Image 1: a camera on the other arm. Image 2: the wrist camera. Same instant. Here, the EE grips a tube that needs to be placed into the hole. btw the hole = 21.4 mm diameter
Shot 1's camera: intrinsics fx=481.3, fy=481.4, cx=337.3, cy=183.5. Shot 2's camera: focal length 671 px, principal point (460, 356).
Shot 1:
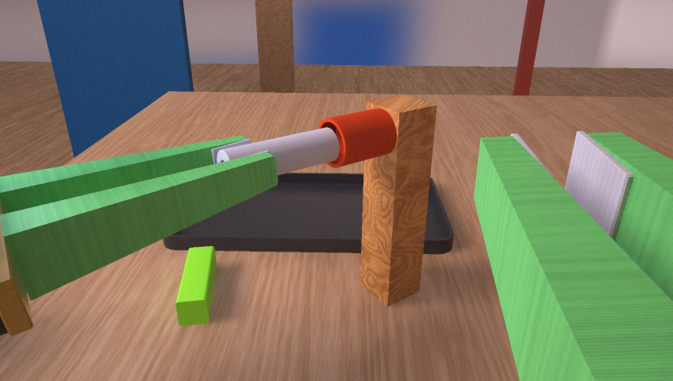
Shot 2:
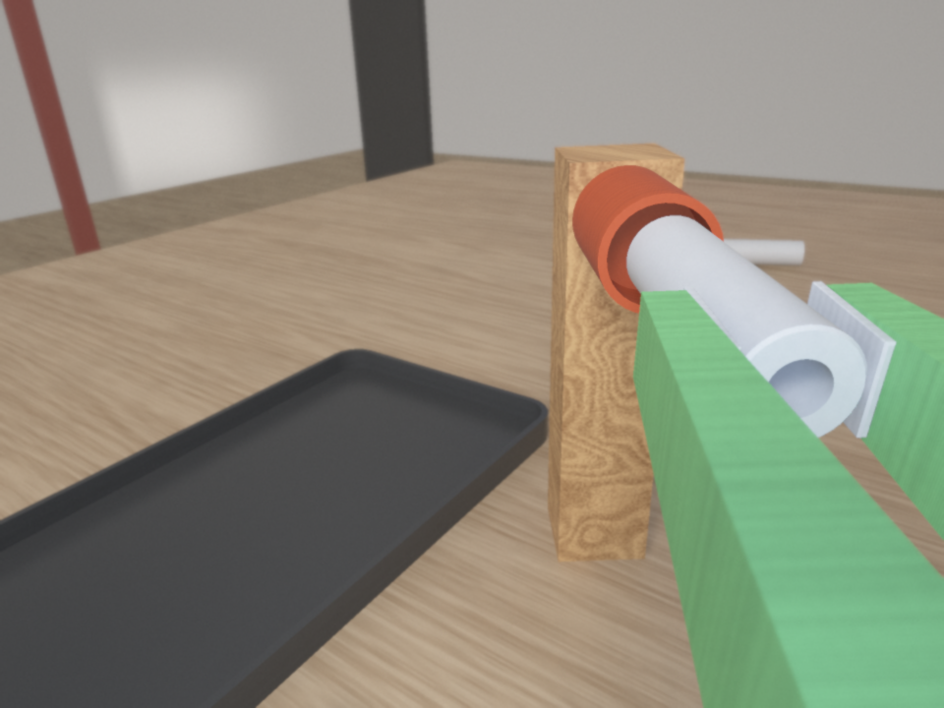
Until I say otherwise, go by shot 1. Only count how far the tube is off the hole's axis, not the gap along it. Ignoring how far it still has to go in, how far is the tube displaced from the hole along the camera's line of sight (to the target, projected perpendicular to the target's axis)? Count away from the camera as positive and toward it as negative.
-1.2 mm
